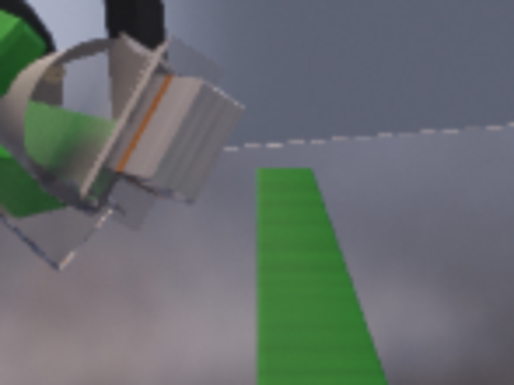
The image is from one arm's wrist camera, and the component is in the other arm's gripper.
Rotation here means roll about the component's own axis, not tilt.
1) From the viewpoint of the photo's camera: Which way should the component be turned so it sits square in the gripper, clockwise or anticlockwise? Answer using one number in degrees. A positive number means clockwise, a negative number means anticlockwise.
13

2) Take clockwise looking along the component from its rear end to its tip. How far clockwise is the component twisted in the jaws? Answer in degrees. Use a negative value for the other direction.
13

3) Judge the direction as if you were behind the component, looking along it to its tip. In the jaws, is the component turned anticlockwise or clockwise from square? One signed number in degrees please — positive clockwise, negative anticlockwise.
13
